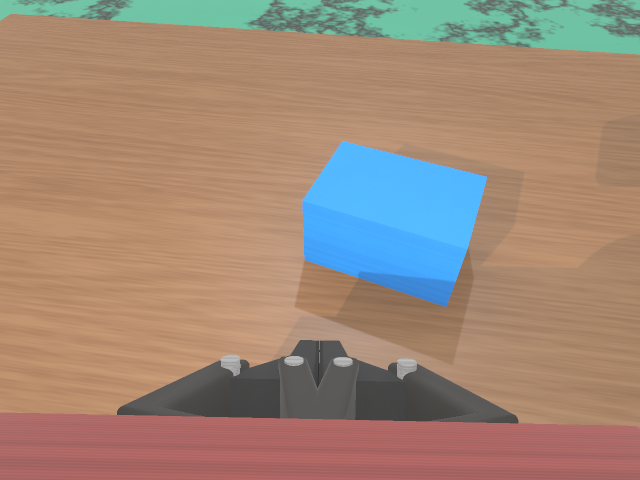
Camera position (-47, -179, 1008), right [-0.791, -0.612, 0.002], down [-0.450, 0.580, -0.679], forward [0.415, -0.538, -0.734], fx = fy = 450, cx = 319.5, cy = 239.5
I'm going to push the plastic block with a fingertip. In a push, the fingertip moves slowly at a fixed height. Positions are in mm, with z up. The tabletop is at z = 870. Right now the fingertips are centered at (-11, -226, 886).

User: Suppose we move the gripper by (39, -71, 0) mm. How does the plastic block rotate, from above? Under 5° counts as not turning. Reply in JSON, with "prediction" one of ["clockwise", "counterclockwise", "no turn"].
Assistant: {"prediction": "clockwise"}

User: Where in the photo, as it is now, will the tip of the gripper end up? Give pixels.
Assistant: (351, 191)

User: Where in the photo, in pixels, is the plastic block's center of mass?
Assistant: (392, 220)

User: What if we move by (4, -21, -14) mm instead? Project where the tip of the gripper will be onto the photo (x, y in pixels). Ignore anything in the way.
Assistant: (345, 341)

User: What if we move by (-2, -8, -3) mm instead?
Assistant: (339, 363)

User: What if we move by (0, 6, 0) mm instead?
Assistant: (305, 391)

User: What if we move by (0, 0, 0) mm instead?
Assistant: (318, 375)

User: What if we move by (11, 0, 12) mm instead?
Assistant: (286, 331)

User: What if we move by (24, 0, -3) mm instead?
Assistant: (259, 335)
